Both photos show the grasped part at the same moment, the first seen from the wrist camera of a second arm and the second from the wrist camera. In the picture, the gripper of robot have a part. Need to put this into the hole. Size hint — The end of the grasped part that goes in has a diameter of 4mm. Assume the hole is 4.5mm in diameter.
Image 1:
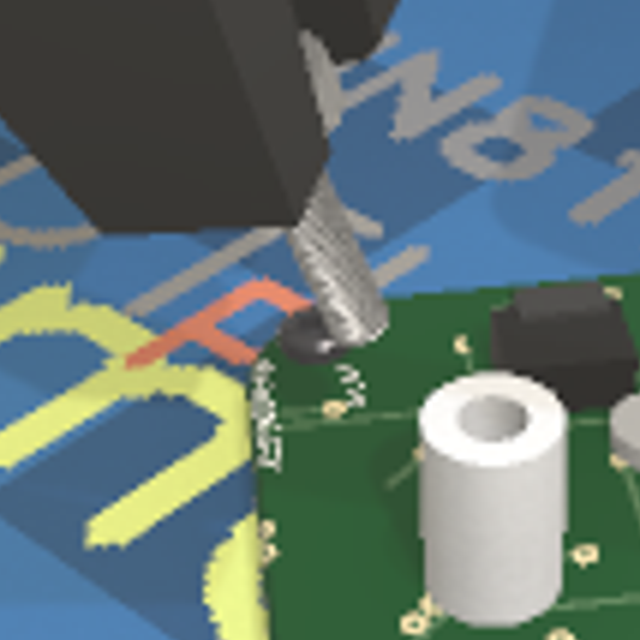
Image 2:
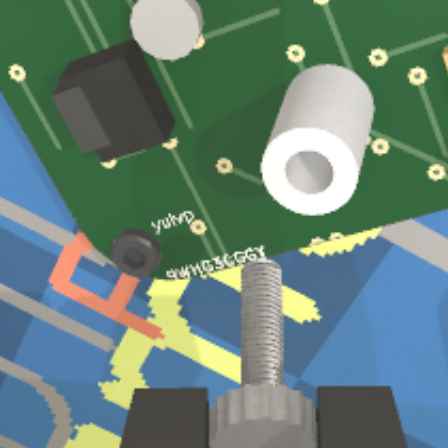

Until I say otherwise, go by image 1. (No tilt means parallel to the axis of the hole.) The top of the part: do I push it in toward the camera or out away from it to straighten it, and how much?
Out away from the camera, 6 degrees
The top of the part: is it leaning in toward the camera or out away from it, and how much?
In toward the camera, 6 degrees
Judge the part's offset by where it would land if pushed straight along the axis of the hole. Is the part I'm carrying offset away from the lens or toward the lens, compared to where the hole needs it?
It's offset away from the lens.
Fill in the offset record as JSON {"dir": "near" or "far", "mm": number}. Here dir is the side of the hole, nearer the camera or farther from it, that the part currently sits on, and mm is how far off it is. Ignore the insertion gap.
{"dir": "far", "mm": 6.6}
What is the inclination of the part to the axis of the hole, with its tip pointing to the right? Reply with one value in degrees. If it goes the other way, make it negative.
17
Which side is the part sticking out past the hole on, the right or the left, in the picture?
left
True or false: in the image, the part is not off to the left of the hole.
False
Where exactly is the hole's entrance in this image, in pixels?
[492, 418]
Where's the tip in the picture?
[361, 325]
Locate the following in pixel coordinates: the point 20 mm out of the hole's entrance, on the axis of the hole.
[491, 140]
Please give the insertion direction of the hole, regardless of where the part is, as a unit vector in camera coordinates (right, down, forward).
[0.01, 0.88, 0.47]
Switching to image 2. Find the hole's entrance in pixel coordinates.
[309, 172]
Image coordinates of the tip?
[261, 271]
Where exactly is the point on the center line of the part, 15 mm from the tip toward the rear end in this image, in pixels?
[262, 398]
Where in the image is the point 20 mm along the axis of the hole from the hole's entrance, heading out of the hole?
[271, 298]
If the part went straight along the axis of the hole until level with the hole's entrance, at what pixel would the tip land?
[266, 257]
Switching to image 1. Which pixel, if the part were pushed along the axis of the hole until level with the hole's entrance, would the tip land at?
[362, 356]
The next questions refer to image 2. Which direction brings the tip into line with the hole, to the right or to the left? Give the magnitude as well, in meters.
right, 0.0015 m
